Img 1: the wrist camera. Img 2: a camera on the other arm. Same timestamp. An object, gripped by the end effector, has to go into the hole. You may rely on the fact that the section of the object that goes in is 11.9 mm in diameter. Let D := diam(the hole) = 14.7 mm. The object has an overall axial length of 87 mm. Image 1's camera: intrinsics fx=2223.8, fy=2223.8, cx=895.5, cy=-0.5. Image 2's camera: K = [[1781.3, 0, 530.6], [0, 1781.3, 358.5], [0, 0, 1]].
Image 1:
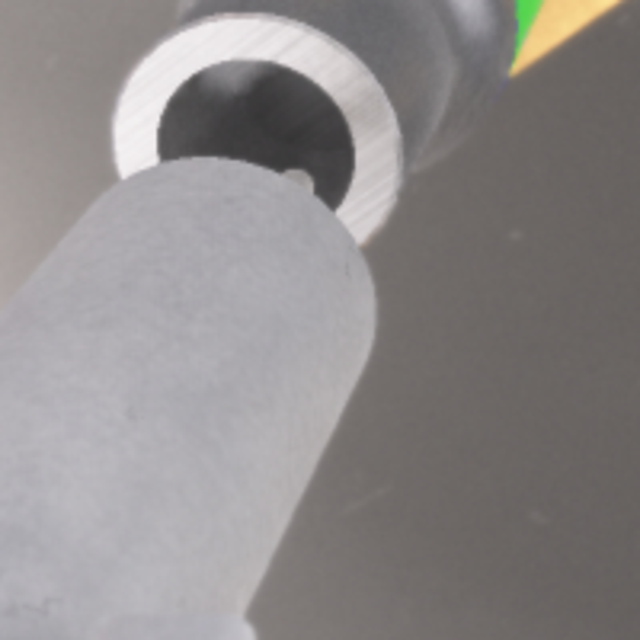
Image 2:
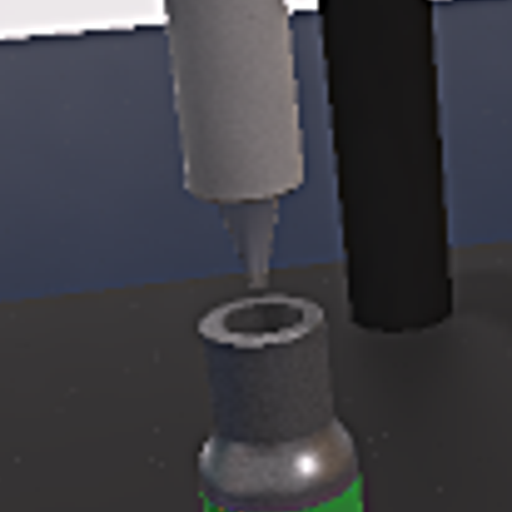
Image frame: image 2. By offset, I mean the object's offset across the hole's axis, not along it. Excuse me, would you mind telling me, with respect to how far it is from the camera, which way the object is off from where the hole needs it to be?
Too far from the camera
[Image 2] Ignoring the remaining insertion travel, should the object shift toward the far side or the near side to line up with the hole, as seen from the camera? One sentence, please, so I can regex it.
It should shift toward the near side.
